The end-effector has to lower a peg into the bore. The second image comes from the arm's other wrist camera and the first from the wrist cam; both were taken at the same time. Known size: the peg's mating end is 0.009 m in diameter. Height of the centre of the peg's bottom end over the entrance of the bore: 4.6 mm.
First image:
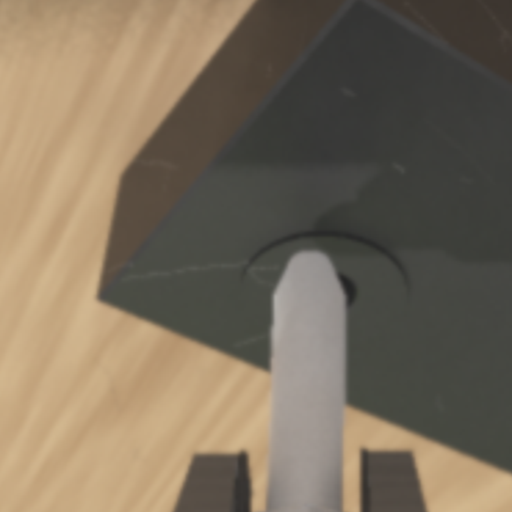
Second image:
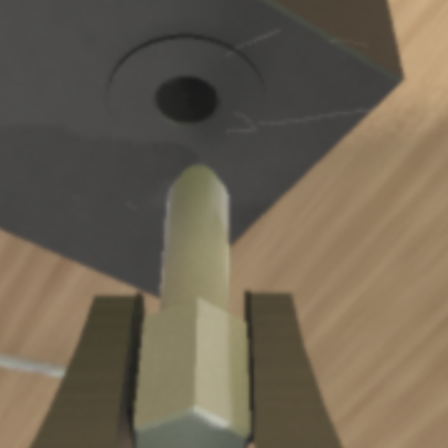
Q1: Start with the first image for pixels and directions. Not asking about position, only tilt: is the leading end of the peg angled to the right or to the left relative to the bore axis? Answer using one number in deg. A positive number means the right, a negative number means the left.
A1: 0

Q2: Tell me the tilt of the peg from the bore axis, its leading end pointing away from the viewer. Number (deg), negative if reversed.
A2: -11

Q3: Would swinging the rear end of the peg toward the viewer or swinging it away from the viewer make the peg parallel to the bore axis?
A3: Toward

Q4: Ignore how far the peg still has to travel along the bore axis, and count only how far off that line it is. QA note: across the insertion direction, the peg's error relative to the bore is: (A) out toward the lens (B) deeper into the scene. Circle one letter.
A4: A

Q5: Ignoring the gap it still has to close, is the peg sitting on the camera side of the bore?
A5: Yes
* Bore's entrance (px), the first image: (323, 295)
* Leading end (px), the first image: (310, 262)
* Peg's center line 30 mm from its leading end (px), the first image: (305, 476)
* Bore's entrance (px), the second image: (186, 102)
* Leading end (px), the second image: (198, 179)
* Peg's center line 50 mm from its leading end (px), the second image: (190, 425)
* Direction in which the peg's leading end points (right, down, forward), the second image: [-0.03, -0.50, 0.86]
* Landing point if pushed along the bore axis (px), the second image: (198, 158)
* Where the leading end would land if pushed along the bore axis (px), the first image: (311, 237)
